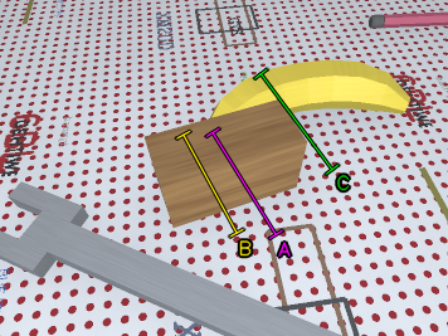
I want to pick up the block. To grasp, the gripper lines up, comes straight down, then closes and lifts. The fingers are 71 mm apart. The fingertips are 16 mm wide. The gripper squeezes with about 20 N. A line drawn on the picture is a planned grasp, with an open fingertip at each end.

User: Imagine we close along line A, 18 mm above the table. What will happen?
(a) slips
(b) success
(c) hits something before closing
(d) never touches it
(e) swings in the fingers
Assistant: b
